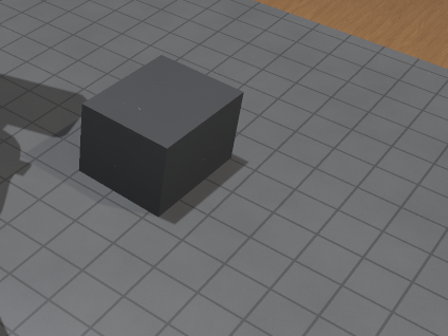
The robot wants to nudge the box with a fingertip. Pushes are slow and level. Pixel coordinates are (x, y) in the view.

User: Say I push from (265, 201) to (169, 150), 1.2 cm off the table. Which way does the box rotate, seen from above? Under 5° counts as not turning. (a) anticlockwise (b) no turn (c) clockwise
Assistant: b
